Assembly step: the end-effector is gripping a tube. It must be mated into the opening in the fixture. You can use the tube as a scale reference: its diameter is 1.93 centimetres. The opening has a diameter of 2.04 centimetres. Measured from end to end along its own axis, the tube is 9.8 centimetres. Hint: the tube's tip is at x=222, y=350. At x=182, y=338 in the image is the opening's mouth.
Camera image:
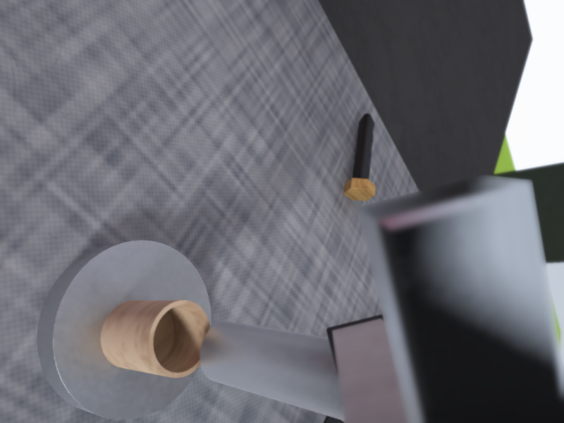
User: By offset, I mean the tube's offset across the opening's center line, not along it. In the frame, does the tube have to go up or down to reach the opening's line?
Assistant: It has to go up in the frame.

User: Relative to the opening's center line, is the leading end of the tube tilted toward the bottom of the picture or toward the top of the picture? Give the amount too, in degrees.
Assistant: 5° up

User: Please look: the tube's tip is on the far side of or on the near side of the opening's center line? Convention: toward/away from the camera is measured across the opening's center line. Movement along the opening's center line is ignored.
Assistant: Far side

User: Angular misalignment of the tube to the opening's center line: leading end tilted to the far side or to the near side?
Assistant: Near side

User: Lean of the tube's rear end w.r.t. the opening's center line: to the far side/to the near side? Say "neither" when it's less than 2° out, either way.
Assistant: Far side
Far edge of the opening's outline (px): x=207, y=340
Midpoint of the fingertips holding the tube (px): x=367, y=374
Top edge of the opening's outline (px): x=187, y=305
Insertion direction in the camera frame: [-0.76, 0.13, 0.63]
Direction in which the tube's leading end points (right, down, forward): [-0.79, 0.04, 0.61]
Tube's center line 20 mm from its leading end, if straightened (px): x=266, y=355
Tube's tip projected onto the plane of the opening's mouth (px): x=217, y=350
